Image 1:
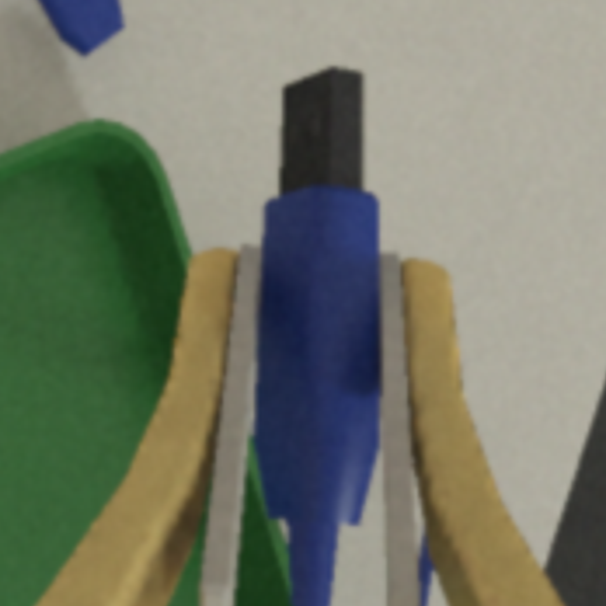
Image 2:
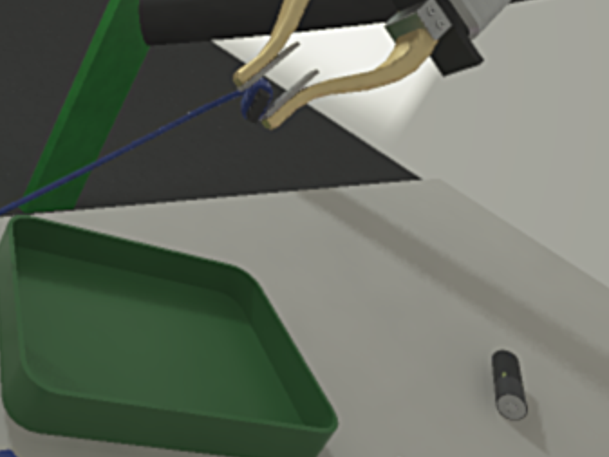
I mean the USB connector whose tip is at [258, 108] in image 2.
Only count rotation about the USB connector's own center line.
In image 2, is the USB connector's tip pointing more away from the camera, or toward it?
Toward

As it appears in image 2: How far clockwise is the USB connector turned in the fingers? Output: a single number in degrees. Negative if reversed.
-30

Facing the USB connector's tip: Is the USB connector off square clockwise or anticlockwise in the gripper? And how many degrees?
30° anticlockwise

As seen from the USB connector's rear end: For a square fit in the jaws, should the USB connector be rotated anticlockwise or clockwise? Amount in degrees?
30° anticlockwise
